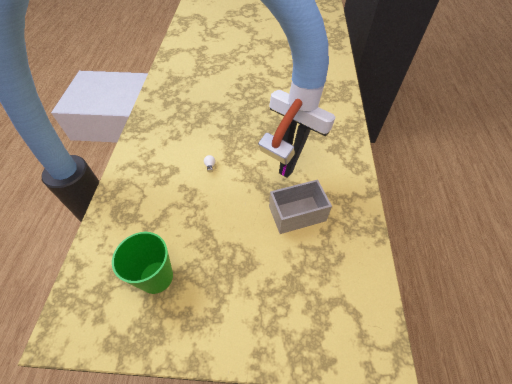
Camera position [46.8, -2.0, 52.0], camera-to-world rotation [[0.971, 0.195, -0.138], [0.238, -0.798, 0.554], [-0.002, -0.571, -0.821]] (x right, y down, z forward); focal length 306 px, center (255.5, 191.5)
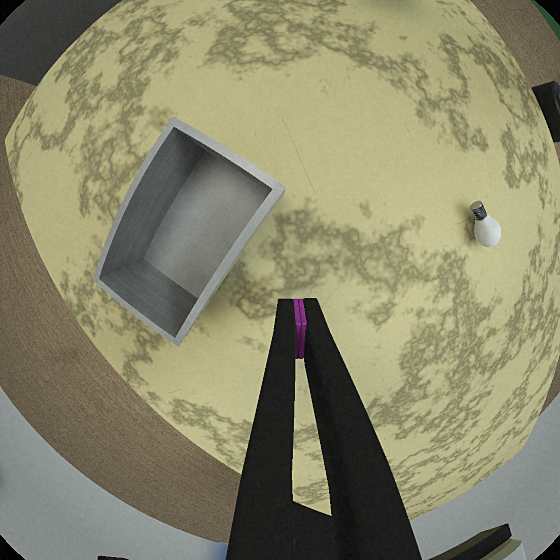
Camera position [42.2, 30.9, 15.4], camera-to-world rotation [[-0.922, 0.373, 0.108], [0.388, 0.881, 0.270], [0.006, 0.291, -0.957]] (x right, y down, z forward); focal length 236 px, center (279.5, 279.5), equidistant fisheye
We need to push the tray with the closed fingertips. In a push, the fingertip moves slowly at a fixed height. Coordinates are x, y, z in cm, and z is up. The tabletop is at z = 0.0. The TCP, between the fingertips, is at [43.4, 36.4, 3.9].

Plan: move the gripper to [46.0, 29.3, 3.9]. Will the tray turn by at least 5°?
Yes
